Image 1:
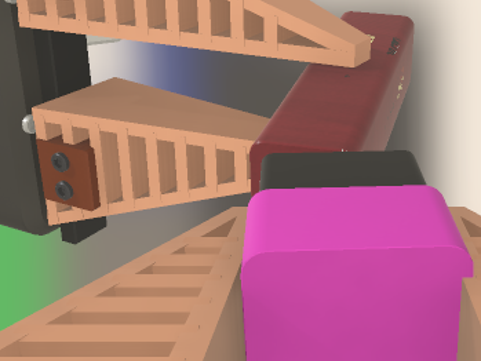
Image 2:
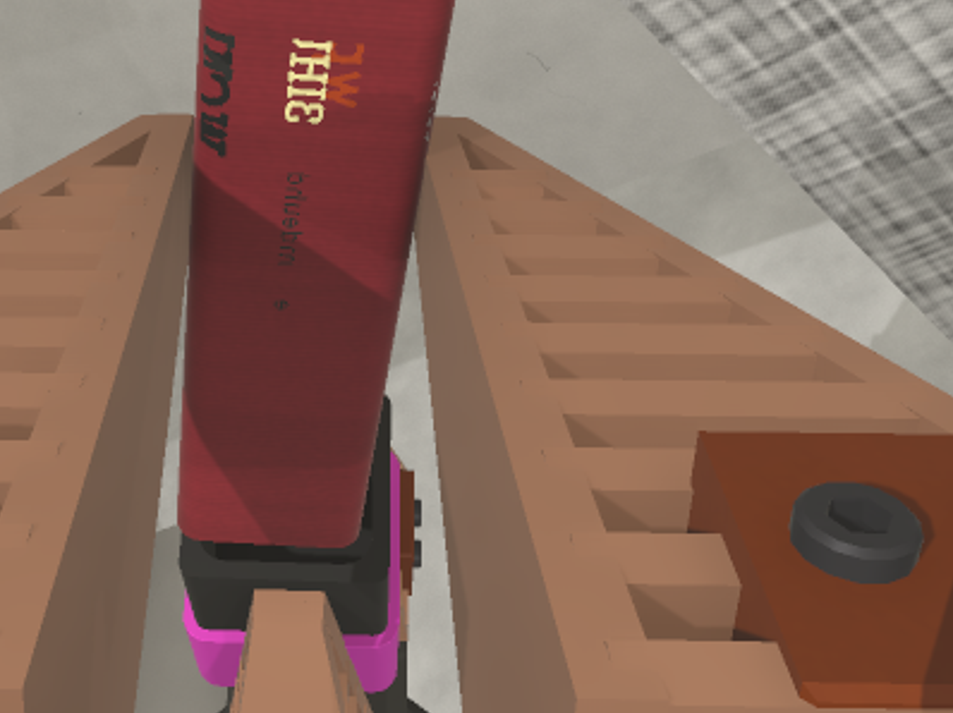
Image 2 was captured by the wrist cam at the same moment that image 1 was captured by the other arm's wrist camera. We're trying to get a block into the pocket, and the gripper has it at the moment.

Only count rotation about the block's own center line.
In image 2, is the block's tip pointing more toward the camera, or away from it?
away
